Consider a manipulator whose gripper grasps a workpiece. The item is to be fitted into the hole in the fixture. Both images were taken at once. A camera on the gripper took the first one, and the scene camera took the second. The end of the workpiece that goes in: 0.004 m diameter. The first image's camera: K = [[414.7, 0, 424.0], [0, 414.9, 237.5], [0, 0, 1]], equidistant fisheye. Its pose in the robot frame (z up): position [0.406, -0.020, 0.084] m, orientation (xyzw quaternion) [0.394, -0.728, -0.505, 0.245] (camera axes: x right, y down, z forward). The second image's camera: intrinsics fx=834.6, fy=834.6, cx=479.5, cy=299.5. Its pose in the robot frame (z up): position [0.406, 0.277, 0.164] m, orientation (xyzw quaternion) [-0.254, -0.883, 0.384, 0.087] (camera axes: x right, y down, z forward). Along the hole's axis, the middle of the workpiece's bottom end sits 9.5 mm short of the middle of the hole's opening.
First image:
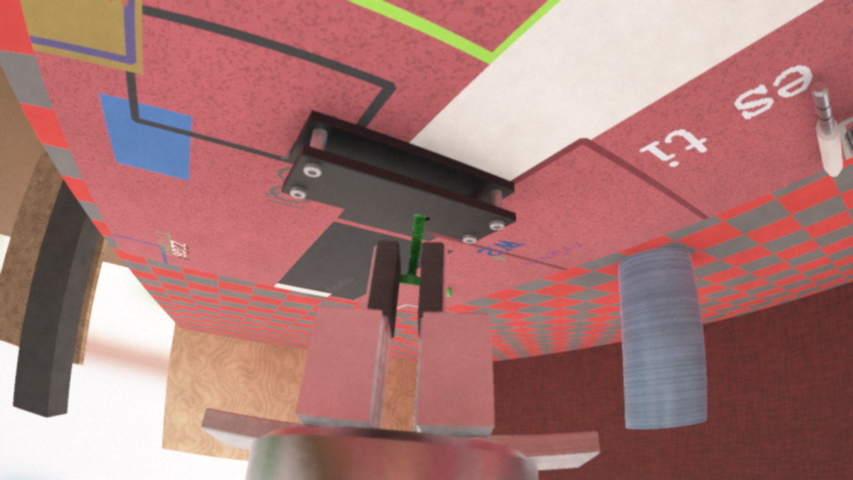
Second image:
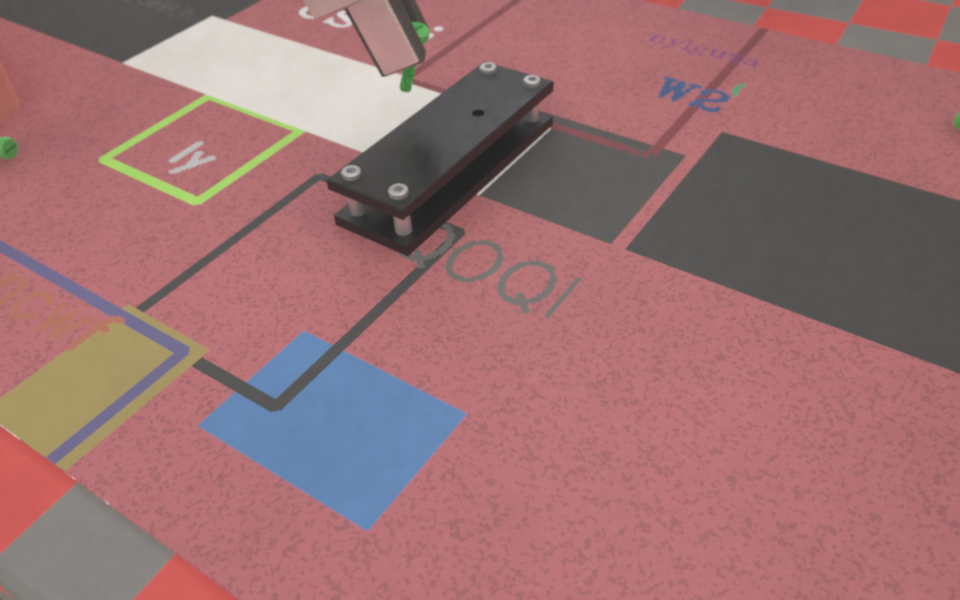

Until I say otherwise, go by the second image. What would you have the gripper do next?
Swing the workpiece's rear end 15° left and 8° away from the camera, pivoting on its tip. Shift the workpiece 23.2 mm right and 2.2 mm towards the camera. Then slide it straight in.
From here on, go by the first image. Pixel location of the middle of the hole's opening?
[424, 218]
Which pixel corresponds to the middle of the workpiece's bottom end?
[420, 215]
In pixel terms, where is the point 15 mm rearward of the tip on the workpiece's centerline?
[413, 261]
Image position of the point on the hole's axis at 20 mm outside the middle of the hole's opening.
[422, 267]
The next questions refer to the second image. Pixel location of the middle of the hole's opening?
[478, 112]
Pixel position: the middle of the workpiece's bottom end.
[405, 89]
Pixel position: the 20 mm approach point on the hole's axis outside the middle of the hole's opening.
[475, 57]
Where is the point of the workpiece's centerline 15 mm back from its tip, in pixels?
[413, 50]
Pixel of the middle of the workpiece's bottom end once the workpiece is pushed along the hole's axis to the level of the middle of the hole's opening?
[408, 114]
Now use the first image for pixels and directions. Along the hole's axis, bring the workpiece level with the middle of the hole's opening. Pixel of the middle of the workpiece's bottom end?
[421, 190]
